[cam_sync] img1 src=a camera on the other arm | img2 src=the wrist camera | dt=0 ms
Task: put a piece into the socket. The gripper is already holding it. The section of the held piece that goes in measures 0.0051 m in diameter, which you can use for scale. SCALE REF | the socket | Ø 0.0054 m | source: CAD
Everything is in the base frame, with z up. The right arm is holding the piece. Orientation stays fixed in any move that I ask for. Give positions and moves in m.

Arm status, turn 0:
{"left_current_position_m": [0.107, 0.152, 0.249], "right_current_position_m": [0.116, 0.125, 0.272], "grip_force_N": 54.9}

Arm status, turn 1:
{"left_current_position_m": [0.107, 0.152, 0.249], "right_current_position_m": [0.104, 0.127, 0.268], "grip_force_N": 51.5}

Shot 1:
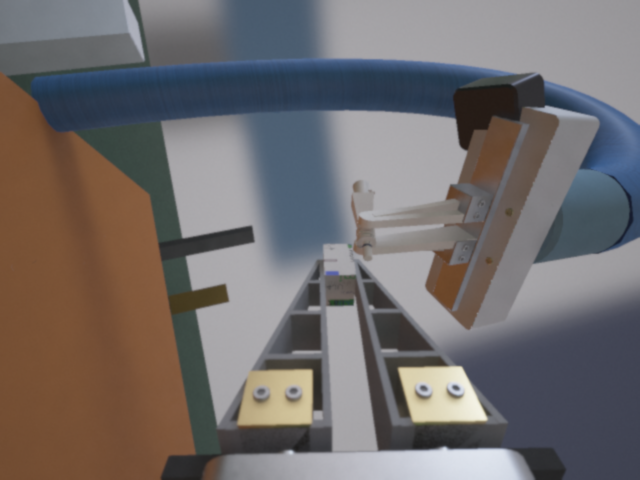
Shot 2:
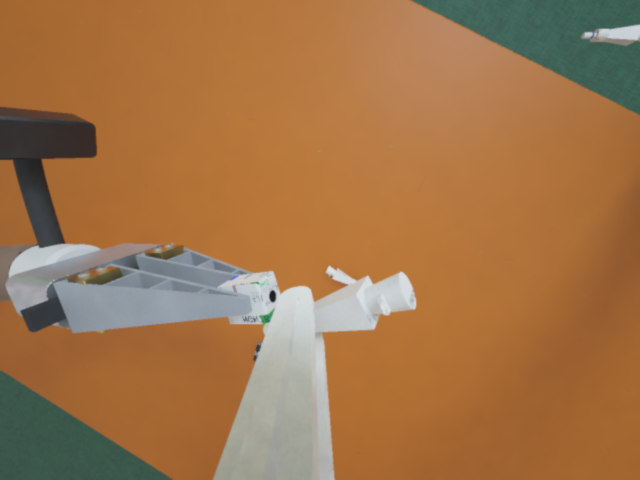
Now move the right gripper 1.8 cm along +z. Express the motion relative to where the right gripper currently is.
[0.000, 0.000, 0.018]
